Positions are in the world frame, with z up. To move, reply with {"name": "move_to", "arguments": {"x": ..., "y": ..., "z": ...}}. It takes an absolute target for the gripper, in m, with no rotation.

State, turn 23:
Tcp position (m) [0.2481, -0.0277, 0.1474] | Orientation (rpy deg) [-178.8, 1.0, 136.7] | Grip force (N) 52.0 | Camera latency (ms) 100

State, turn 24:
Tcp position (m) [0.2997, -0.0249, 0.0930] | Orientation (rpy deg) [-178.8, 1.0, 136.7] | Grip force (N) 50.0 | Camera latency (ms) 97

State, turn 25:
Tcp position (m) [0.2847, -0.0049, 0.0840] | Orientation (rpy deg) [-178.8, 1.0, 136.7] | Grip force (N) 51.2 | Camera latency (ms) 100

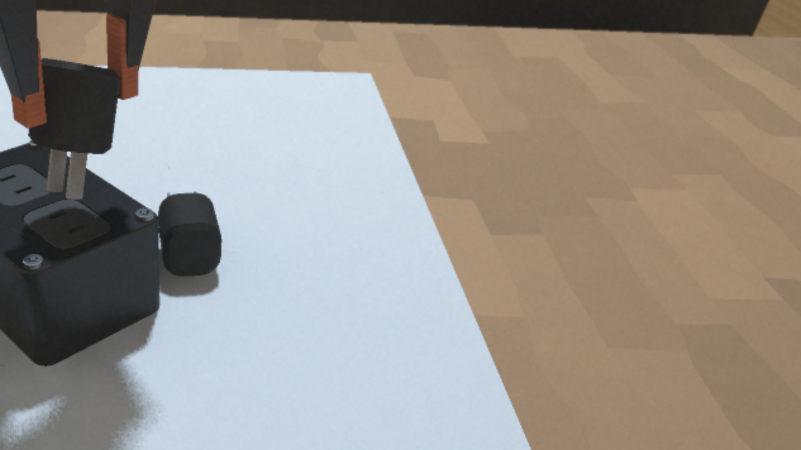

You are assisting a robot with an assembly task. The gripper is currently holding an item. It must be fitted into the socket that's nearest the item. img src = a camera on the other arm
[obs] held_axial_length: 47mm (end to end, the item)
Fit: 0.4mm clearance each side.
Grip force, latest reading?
51.2 N
